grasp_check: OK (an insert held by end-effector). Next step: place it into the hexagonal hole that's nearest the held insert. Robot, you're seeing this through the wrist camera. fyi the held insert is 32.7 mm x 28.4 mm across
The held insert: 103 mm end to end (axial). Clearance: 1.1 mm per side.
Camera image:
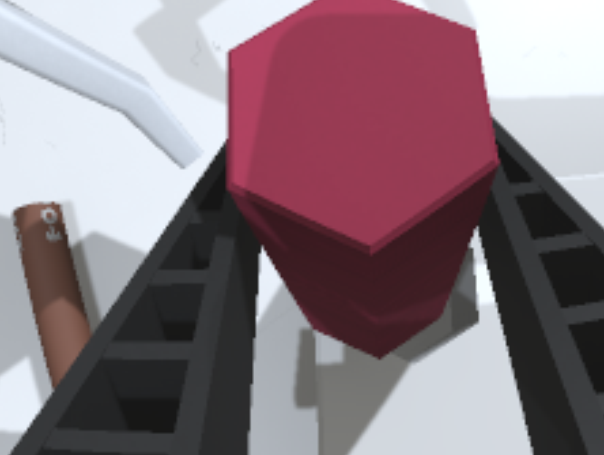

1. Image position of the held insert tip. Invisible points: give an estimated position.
x=373, y=289
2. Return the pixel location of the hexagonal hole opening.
x=410, y=289
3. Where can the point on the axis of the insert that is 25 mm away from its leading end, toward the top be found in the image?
x=371, y=265
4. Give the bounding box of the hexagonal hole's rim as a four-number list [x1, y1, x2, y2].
[342, 219, 478, 360]
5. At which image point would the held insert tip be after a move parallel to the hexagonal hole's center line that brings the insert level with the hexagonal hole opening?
x=373, y=290
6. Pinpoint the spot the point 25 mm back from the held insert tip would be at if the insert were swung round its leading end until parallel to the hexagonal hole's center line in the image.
x=379, y=276
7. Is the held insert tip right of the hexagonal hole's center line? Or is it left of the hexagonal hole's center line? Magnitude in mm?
8.5 mm left
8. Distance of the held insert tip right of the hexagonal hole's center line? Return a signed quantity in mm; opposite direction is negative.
-8.5
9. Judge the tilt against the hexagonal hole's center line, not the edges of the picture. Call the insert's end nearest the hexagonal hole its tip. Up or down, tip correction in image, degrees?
Up 5°
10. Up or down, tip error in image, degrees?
Down 5°
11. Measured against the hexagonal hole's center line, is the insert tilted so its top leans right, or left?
left
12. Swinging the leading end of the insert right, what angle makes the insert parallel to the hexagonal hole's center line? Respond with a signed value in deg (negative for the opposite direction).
-4
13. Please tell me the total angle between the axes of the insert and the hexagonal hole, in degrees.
6
